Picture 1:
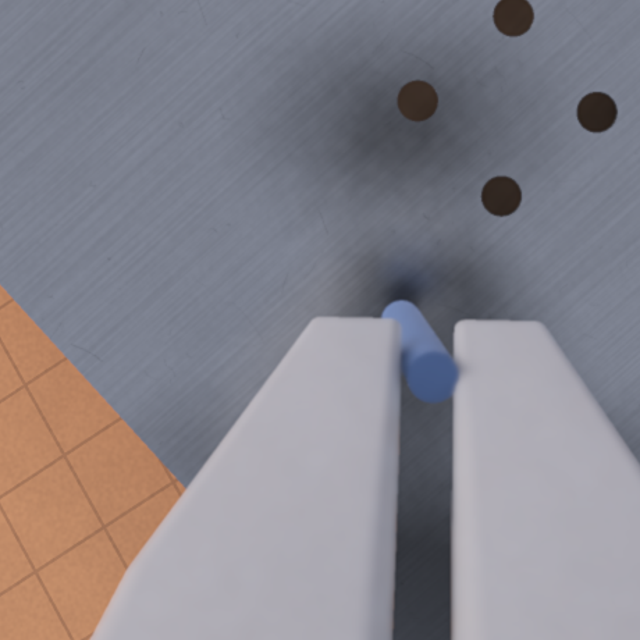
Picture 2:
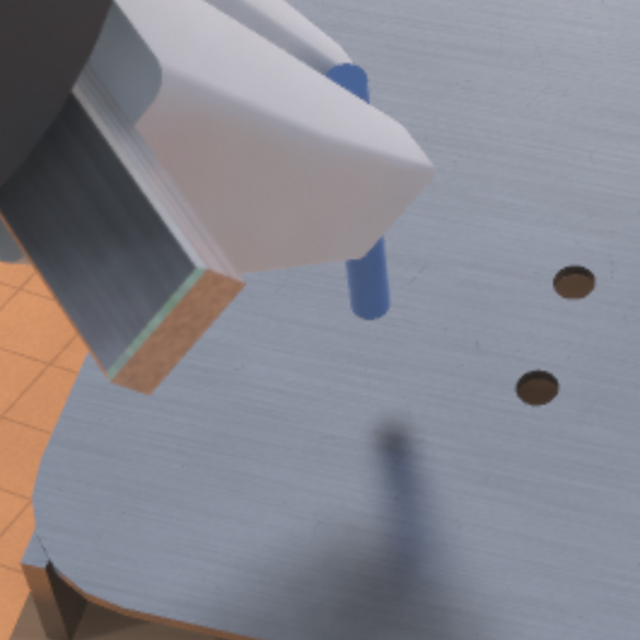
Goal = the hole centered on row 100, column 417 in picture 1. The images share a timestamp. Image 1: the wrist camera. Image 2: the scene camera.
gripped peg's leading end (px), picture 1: x=401, y=320
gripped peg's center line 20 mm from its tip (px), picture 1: x=415, y=345
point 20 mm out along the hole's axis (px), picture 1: x=419, y=98
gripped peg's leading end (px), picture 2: x=370, y=302
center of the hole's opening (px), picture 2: x=574, y=282
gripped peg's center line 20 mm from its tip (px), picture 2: x=358, y=198
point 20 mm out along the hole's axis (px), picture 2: x=565, y=173
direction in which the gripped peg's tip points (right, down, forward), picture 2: [0.09, 0.50, 0.86]
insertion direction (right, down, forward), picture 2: [0.13, 0.54, 0.83]
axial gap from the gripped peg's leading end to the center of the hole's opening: 13.2 mm
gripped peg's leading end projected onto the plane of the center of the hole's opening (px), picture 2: x=381, y=371
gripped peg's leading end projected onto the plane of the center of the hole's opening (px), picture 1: x=401, y=307
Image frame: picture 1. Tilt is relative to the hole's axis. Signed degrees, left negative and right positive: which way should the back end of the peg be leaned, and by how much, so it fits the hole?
-4°
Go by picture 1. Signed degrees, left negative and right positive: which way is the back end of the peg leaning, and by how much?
+4°
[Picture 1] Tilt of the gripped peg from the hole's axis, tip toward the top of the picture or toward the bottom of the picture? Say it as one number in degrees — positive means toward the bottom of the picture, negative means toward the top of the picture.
0
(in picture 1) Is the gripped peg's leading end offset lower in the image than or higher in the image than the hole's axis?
lower
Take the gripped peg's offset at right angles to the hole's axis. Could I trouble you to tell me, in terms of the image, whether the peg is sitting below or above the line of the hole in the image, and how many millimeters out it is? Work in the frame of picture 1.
Below, 24.8 mm
